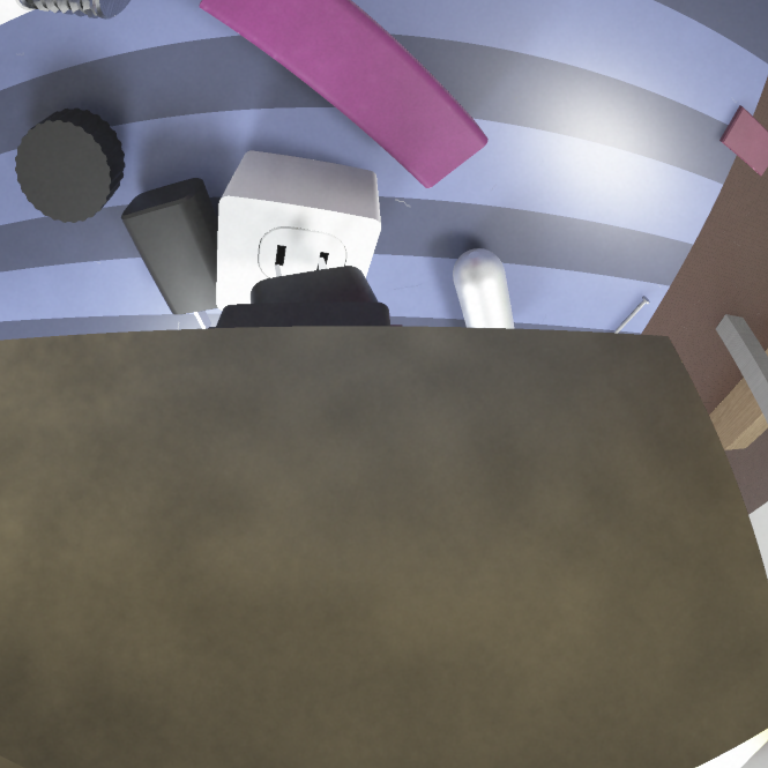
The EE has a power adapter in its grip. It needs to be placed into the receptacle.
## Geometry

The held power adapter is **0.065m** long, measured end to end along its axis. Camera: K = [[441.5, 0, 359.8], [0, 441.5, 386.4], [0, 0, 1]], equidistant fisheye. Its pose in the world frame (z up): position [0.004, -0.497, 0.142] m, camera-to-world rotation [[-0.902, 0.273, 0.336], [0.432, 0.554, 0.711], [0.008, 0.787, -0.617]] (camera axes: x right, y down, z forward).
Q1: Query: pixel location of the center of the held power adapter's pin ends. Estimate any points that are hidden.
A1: (299, 269)
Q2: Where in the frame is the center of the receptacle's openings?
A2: (301, 258)
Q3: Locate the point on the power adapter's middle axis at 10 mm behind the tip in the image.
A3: (304, 287)
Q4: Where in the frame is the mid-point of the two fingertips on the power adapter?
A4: (327, 363)
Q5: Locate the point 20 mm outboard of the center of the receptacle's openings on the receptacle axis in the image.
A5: (294, 302)
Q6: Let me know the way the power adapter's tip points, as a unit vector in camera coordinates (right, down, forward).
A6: [-0.25, -0.68, 0.69]
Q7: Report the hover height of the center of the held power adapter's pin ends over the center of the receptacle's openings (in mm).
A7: 4.2 mm
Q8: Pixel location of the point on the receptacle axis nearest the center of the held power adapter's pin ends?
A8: (300, 267)
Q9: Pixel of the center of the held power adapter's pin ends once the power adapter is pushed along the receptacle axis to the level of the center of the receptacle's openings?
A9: (300, 261)
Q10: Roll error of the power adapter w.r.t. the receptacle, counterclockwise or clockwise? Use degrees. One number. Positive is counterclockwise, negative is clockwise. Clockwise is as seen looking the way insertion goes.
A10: 13.2
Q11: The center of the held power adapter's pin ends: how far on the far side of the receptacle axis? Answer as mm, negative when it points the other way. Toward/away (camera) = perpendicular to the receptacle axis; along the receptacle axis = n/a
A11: 1.0
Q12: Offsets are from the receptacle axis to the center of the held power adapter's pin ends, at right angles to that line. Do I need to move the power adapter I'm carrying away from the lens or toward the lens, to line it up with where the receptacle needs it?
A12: I need to move it toward the lens.
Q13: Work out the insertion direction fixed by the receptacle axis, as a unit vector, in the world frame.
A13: [0.00, 0.00, -1.00]
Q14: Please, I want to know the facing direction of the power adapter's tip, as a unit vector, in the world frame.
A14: [0.27, 0.01, -0.96]
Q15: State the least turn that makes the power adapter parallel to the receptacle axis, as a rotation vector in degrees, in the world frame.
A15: [0, 16, 0]
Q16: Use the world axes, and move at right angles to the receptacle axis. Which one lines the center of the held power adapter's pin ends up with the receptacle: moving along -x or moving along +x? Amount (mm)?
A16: -x, 0.7 mm
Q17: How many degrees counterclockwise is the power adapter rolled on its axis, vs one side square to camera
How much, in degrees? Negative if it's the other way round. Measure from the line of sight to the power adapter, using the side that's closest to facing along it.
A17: -9.2
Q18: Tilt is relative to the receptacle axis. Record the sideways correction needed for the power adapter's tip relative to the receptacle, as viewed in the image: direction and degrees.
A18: Right, 12.3°
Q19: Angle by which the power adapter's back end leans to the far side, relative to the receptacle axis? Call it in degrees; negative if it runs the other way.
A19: -10.2
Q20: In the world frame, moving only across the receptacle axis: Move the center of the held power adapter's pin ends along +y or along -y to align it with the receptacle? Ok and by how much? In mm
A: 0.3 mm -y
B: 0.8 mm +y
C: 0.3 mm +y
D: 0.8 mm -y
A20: D
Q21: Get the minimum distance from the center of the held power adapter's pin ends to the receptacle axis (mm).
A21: 1.0 mm
